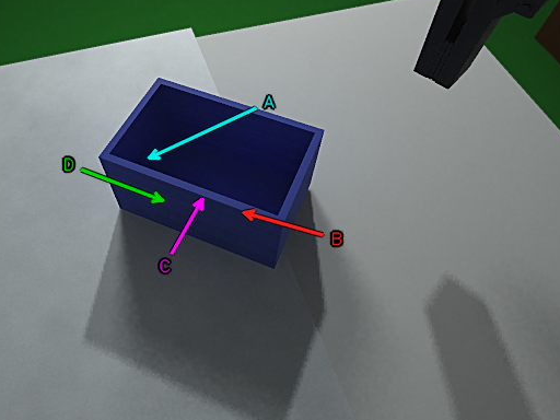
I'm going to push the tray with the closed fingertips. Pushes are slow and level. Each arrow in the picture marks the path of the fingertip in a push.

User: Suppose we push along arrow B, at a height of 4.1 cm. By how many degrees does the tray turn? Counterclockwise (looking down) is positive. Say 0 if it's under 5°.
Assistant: -20
